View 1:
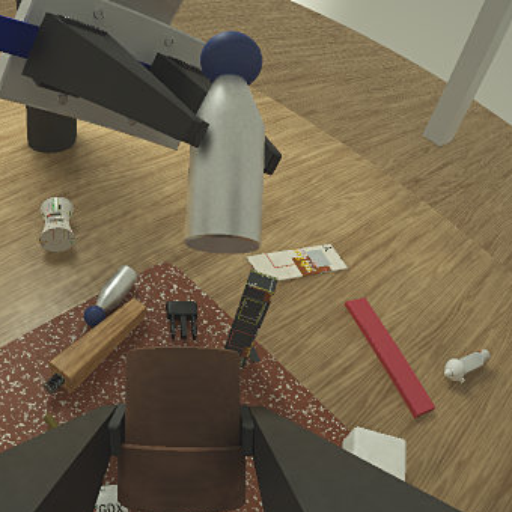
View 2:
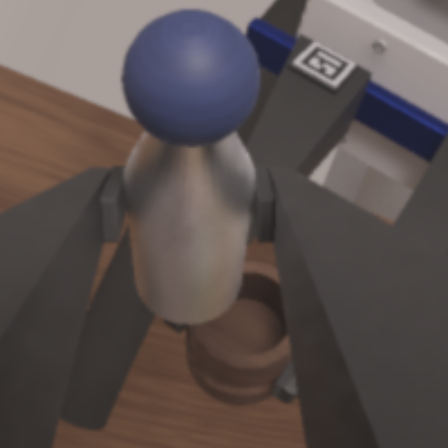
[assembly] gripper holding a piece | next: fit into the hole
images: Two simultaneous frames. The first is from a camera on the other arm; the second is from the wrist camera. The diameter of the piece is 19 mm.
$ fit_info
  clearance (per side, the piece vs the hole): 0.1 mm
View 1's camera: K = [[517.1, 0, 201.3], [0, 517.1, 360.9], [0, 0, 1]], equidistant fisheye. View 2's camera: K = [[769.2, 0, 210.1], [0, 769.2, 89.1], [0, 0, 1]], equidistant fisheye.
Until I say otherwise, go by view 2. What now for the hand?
Tilt the piece's rear end 5.9° nearer to the camera, pivoting on its leading end. Move the piece 12.1 mm to the right and 3.1 mm further from the camera. Then slide it straight in.
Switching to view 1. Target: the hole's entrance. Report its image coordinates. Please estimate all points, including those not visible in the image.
[183, 353]
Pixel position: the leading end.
[222, 245]
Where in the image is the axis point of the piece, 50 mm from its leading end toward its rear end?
[230, 71]
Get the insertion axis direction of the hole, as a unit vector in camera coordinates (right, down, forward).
[-0.01, 1.00, -0.10]
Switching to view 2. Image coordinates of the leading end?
[188, 277]
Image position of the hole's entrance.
[248, 312]
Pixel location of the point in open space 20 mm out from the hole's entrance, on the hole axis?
[254, 280]
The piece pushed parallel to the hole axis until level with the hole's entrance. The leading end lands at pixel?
[190, 322]
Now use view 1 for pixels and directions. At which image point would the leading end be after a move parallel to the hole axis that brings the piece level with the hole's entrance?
[221, 357]
